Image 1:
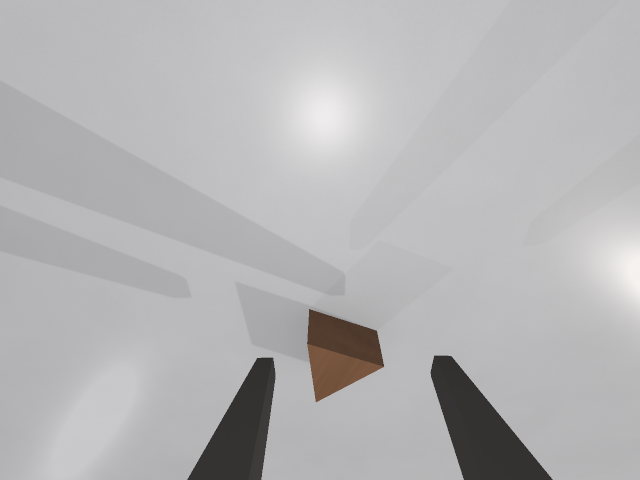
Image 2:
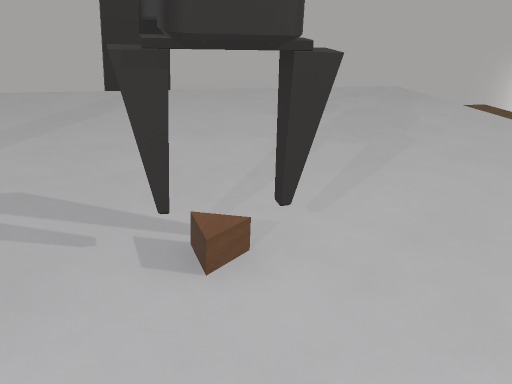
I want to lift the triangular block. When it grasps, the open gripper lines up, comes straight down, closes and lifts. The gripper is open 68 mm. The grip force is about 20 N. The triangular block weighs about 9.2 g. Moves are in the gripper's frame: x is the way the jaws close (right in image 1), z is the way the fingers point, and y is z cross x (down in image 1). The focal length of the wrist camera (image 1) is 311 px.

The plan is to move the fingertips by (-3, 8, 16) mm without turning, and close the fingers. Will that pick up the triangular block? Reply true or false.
true

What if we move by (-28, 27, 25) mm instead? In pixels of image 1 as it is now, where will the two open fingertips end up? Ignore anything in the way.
(235, 361) and (359, 360)
